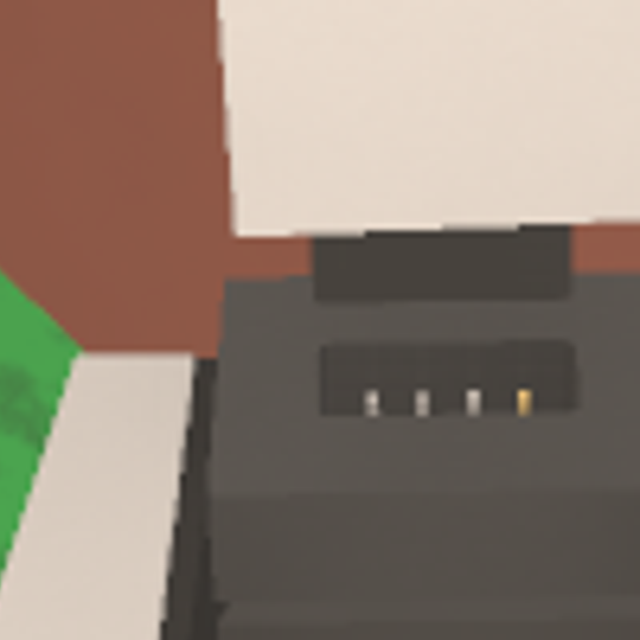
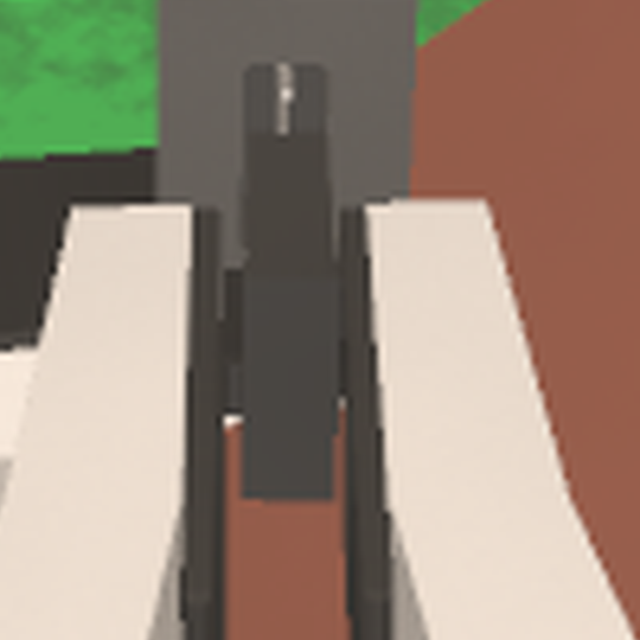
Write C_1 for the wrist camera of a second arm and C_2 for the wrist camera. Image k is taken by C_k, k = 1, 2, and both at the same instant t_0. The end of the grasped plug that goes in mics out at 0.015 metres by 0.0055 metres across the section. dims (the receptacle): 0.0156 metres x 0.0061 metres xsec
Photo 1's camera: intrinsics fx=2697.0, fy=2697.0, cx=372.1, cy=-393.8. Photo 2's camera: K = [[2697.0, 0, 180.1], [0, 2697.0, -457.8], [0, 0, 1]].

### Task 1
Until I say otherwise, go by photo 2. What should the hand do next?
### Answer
It's lined up and straight, so guide it straight in.

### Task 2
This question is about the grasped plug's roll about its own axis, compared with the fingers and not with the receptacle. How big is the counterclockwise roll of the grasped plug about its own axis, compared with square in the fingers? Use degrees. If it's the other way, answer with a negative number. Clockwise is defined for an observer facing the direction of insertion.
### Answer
-2
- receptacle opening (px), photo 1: (447, 377)
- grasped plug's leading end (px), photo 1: (442, 272)
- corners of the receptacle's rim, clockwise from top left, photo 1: (318, 343), (575, 339), (581, 412), (315, 416)
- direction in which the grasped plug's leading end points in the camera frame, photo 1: [0.03, 0.89, 0.46]
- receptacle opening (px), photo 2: (284, 160)
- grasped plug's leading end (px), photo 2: (285, 223)
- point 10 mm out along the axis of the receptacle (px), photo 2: (286, 241)
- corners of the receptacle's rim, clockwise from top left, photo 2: (243, 64), (329, 65), (323, 254), (240, 252)
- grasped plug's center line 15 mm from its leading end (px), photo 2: (289, 357)
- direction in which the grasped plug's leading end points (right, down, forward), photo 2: [0.02, -0.33, 0.94]
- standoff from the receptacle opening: 8 mm
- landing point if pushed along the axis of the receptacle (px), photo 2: (284, 158)
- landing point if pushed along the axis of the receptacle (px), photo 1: (444, 377)
